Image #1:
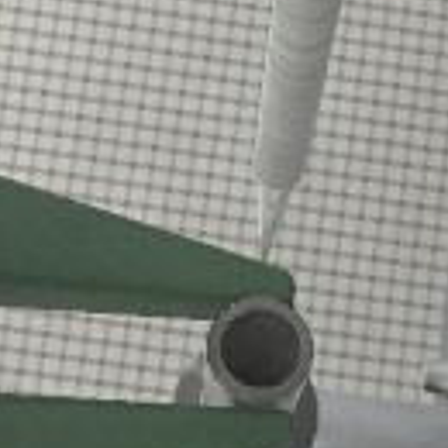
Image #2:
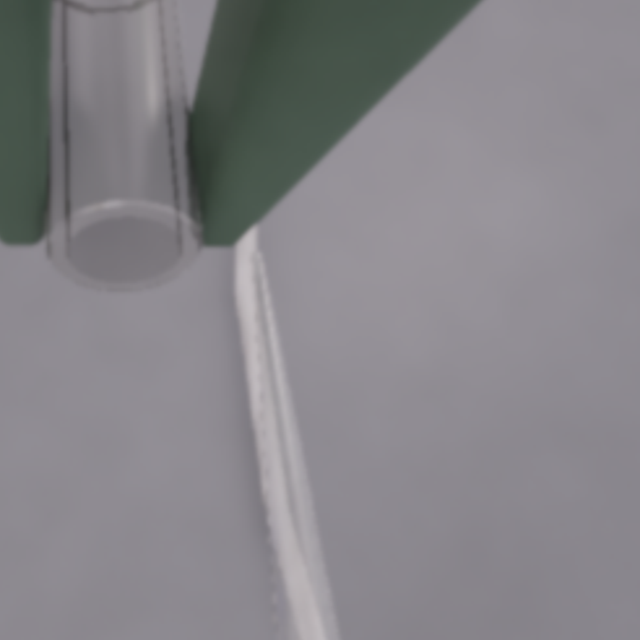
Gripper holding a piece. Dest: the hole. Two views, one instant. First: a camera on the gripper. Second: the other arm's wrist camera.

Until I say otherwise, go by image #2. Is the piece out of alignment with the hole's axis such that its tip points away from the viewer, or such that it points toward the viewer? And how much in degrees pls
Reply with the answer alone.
0°

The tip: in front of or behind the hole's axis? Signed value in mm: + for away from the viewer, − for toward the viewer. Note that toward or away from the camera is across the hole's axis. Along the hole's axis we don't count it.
+3

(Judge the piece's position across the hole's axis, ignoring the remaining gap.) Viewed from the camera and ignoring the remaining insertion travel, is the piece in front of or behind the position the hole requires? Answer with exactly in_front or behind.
behind
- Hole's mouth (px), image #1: [260, 348]
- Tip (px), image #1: [263, 258]
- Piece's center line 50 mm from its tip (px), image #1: [282, 147]
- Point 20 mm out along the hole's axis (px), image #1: [267, 316]
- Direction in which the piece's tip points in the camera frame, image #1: [-0.03, 0.42, 0.91]
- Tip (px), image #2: [256, 254]
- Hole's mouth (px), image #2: [124, 251]
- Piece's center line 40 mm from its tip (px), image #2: [306, 631]
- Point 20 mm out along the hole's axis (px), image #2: [132, 421]
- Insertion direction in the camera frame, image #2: [0.00, -0.85, 0.53]
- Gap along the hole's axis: 0 mm
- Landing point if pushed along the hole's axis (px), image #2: [256, 253]
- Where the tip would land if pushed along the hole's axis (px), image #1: [263, 258]

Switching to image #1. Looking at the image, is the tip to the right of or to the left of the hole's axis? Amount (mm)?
Right, 1 mm
